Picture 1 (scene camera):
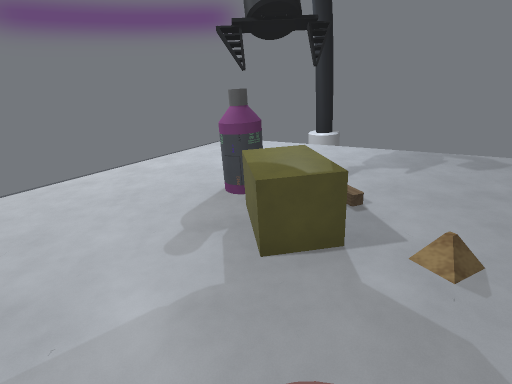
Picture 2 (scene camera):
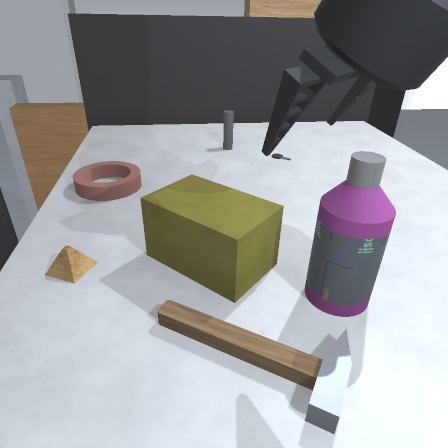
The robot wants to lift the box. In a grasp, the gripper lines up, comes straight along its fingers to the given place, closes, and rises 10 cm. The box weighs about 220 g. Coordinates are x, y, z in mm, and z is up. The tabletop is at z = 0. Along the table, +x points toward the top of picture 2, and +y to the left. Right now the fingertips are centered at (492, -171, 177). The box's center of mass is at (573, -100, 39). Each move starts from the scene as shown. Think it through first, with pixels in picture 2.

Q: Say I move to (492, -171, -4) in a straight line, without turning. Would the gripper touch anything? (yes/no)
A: Path of the gripper's tip: (301, 136) to (278, 311)
Height above the table: 177 mm to -4 mm
After 52 mm, a finger hits the bottle at (352, 153).
Answer: yes

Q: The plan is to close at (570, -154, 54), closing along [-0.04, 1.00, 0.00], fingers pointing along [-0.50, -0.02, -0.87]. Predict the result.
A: Open fingertips: (217, 222) and (300, 222)
Their height above the table: 54 mm
Way in: a finger hits the box at (217, 197).
Answer: A finger hits the box on the way in.

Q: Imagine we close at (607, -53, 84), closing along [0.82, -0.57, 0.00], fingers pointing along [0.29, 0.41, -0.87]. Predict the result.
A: Open fingertips: (142, 197) and (196, 170)
Their height above the table: 84 mm
Way in: clear.
Between the pads: nothing. They close 6 mm short of it.
Answer: The fingers miss it, and close on air.

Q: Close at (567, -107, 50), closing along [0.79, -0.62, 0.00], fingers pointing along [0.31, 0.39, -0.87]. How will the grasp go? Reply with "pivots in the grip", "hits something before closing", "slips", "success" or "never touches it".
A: Open fingertips: (188, 244) and (241, 211)
Their height above the table: 50 mm
Way in: clear.
The fingers overlap it by 34 mm from their tips.
Width at the pads: 84 mm
Once gripped, the pads press on it head-on.
Weight: about 220 g
Center of mass: (211, 232)
The pads can hold that.
Answer: success

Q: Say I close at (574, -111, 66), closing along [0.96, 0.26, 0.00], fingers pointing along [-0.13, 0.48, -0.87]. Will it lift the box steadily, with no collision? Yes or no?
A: Open fingertips: (211, 193) and (233, 233)
Their height above the table: 66 mm
Way in: a finger hits the box at (242, 222).
Answer: No

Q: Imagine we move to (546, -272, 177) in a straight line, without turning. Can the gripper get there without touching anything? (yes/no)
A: Path of the gripper's tip: (301, 136) to (404, 120)
Height above the table: 177 mm to 177 mm
Nothing is in the way.
Answer: yes

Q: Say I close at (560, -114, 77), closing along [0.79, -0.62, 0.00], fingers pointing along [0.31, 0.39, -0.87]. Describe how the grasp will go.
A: Open fingertips: (194, 225) and (249, 193)
Their height above the table: 77 mm
Way in: clear.
The fingers overlap it by 2 mm from their tips.
Width at the pads: 84 mm
Once gripped, the pads press on it head-on.
Weight: about 220 g
Center of mass: (211, 232)
The pads can hold that.
Answer: It's held firmly, and lifts cleanly.

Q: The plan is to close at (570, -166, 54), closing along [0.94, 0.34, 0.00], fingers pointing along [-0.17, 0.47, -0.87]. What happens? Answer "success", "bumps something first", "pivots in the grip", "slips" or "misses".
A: Open fingertips: (253, 204) and (290, 245)
Their height above the table: 54 mm
Way in: a finger hits the bottle at (367, 151).
Answer: bumps something first
